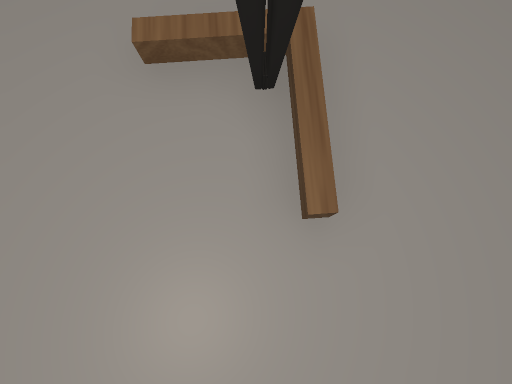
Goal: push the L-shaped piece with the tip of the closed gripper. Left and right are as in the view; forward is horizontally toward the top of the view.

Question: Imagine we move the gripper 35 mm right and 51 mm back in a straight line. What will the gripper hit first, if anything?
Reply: The L-shaped piece
